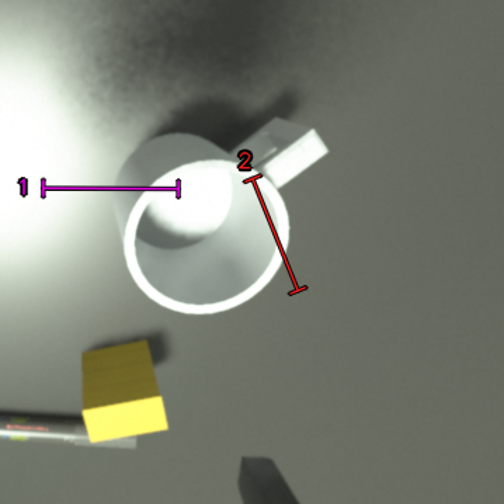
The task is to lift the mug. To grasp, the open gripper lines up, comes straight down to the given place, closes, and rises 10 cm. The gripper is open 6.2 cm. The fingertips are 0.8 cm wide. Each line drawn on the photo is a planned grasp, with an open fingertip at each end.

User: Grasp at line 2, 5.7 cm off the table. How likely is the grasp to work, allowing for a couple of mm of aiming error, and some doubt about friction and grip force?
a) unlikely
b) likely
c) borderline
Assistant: a
